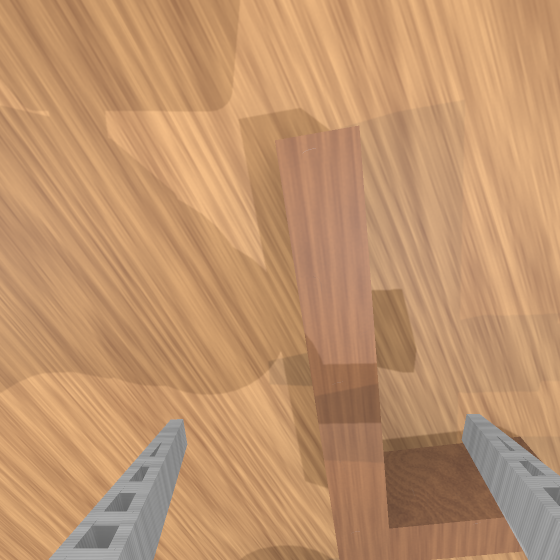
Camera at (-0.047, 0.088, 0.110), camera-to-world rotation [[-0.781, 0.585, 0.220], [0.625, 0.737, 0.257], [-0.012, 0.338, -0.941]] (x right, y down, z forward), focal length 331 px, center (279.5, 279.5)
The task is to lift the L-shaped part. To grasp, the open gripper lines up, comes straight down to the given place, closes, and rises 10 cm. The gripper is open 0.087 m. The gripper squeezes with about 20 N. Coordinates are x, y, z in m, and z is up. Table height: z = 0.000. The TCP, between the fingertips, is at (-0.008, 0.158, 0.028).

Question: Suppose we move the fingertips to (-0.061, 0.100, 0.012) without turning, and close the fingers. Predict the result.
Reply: It's held firmly, and lifts cleanly.
